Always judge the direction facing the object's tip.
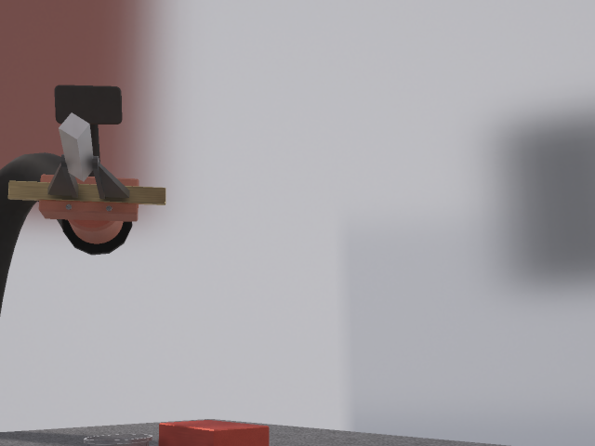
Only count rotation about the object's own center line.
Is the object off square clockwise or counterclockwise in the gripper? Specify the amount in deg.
clockwise, 32°
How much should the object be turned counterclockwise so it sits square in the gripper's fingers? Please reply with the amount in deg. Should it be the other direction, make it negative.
32
